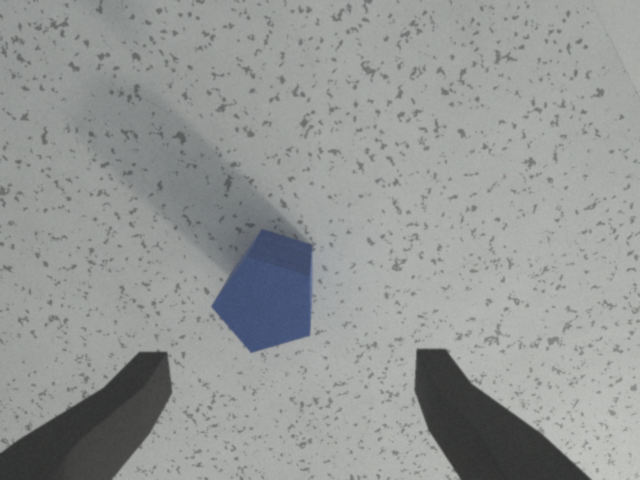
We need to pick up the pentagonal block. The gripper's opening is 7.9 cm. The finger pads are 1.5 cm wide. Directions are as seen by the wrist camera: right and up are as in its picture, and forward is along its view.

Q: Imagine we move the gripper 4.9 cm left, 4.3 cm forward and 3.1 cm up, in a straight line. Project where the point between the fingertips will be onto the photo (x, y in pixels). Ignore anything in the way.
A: (184, 266)

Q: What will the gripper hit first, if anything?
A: The pentagonal block
